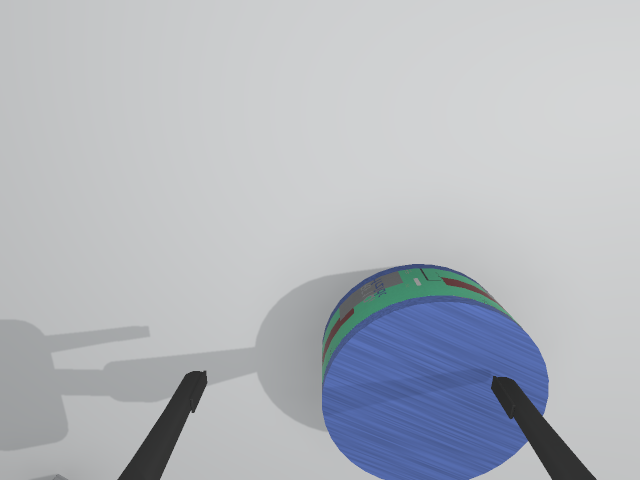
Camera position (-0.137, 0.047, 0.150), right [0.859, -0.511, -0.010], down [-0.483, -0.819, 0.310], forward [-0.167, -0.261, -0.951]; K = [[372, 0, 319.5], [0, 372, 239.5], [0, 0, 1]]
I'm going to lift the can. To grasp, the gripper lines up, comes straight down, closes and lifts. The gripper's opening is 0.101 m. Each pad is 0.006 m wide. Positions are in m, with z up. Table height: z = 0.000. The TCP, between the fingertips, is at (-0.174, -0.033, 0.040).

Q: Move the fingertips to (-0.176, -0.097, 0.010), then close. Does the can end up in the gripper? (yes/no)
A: no

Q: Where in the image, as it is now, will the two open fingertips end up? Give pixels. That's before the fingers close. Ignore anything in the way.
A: (300, 432) and (512, 436)

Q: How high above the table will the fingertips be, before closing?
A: 0.010 m

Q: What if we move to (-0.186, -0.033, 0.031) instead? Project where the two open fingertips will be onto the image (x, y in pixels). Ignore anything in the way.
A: (189, 373) and (452, 378)

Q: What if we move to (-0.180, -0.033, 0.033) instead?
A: (198, 371) and (467, 376)

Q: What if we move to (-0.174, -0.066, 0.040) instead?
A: (257, 438) and (525, 443)

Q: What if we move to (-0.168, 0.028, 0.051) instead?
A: (81, 235) and (442, 241)

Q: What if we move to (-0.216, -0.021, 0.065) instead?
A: (45, 461) and (379, 468)

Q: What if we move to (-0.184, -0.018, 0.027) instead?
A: (172, 336) and (436, 340)
